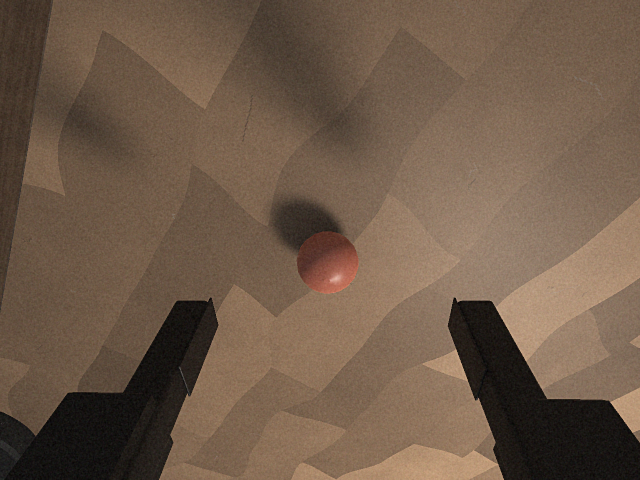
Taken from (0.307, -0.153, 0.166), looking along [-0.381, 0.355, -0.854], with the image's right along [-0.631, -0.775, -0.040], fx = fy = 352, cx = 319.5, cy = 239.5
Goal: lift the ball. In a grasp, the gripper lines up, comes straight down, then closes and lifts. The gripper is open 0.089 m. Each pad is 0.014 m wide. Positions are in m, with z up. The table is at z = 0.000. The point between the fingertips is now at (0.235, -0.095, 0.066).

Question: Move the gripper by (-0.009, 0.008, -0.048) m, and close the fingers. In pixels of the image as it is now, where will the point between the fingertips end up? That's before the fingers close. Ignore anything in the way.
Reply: (329, 264)

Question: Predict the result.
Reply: It's held firmly, and lifts cleanly.

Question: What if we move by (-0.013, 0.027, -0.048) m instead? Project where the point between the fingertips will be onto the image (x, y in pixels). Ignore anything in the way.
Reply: (308, 286)

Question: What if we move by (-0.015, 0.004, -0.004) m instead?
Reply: (347, 331)

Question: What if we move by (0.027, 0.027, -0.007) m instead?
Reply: (236, 288)

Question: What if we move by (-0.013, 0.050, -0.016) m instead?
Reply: (266, 350)

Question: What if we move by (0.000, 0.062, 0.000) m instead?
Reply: (220, 374)

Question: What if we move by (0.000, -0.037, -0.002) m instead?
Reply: (413, 259)

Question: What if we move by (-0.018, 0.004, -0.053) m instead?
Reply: (346, 265)

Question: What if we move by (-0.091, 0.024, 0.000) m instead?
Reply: (405, 441)
